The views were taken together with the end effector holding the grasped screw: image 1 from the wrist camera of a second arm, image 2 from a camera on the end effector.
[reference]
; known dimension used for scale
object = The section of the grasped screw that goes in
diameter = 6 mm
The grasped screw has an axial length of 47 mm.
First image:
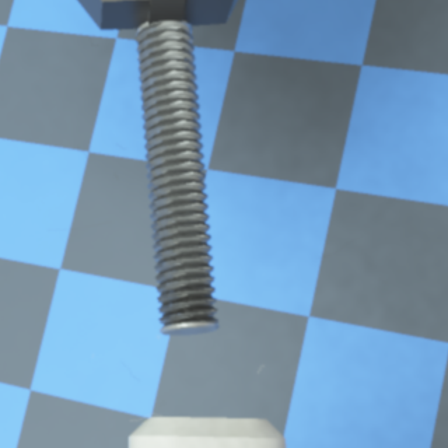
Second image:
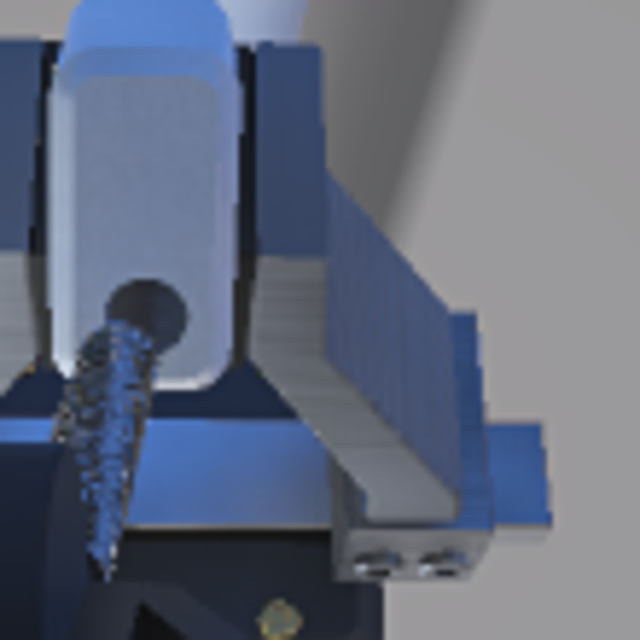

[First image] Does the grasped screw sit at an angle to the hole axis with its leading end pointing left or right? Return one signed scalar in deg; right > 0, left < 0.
5
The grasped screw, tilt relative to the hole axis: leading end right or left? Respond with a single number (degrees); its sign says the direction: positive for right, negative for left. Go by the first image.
5
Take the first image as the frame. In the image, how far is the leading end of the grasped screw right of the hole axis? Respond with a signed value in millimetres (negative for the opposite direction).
-1.8
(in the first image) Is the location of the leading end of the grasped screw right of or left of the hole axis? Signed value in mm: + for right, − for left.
-1.8
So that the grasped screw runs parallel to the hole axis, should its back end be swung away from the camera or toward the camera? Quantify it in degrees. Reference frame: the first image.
toward, 1°
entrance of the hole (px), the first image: (208, 419)
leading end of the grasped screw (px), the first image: (189, 331)
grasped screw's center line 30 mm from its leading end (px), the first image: (164, 43)
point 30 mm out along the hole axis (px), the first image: (208, 119)
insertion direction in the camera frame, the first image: [-0.02, 0.99, -0.14]
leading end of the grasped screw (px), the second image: (119, 358)
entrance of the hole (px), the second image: (145, 318)
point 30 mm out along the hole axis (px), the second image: (141, 508)
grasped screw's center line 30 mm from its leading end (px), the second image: (61, 566)
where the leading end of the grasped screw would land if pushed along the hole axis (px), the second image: (122, 314)
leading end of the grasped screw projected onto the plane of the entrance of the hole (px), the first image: (188, 419)
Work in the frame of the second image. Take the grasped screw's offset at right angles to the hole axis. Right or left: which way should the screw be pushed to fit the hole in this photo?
It should be pushed to the right.
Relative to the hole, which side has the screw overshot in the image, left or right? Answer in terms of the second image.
Left
